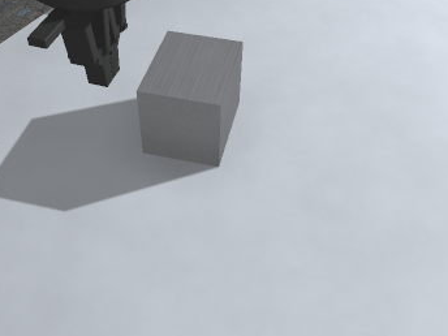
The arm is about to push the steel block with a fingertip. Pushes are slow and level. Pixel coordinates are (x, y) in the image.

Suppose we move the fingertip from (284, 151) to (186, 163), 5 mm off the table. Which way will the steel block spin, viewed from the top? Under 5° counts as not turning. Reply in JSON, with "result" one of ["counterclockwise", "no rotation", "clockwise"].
{"result": "clockwise"}
